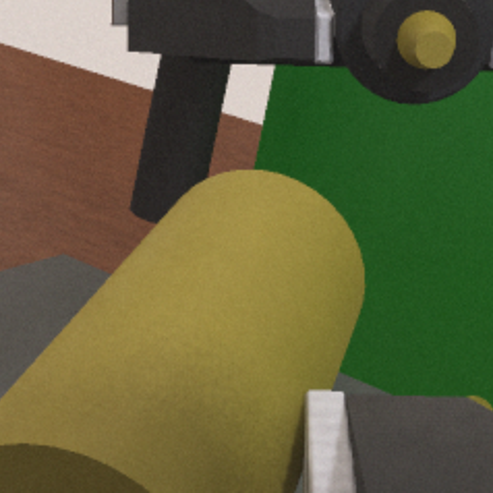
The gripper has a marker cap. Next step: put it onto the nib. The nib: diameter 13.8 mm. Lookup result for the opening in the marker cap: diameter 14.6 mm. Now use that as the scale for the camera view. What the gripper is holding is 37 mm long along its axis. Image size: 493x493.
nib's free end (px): (434, 49)
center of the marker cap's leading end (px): (260, 269)
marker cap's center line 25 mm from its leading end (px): (149, 454)
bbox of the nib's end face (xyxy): [415, 31, 452, 68]
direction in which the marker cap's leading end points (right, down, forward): [0.24, -0.19, 0.95]
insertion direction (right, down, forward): [0.00, -0.14, 0.99]
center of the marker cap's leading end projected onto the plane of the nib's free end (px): (264, 155)
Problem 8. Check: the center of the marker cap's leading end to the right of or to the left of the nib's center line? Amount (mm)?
left, 18.9 mm
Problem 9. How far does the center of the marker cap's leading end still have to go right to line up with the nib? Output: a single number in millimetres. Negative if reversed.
18.9
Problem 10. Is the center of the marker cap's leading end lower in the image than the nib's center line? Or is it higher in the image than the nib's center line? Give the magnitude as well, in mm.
lower, 12.1 mm
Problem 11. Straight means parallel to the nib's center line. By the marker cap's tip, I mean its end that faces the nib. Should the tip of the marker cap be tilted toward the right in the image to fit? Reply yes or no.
no
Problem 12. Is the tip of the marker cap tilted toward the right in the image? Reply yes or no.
yes
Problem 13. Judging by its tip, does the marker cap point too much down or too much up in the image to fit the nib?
up
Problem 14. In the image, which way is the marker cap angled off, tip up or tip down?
Tip up
